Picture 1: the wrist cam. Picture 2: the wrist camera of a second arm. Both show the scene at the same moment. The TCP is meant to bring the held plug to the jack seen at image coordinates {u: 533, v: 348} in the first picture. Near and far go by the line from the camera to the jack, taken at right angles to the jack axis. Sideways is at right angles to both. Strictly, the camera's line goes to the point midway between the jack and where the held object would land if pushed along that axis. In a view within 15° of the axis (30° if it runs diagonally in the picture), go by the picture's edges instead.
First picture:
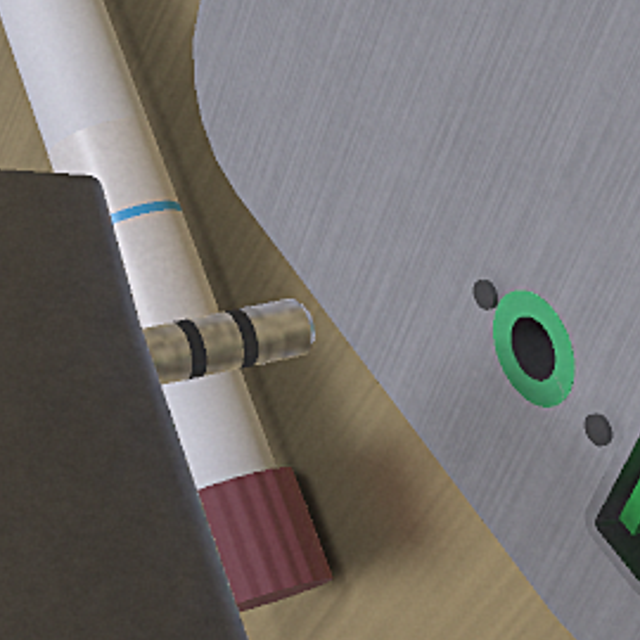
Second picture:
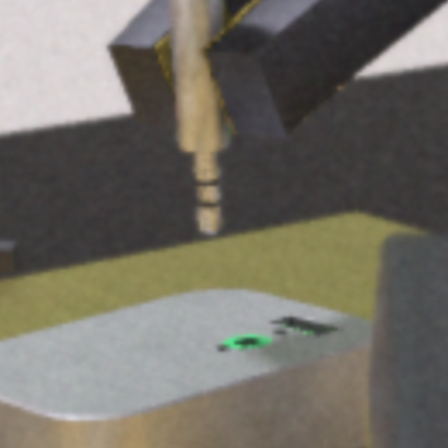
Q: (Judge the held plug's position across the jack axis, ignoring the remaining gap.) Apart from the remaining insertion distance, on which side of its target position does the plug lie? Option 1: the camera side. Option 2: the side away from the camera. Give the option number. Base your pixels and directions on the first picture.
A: 1

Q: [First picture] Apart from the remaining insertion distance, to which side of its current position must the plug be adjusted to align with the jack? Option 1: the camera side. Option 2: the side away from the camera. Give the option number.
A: 2

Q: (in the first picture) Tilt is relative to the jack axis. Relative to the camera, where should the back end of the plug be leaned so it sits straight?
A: Toward the camera

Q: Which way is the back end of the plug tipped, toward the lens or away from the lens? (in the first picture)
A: Away from the lens
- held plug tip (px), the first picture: [304, 325]
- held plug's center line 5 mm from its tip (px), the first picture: [232, 340]
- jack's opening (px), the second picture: [247, 342]
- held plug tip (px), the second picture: [211, 230]
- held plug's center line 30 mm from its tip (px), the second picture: [197, 43]
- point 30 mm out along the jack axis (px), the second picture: [235, 154]
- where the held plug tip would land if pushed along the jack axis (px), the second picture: [218, 340]
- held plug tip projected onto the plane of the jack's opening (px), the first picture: [532, 276]

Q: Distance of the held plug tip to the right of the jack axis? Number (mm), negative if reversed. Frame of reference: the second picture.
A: -4.5
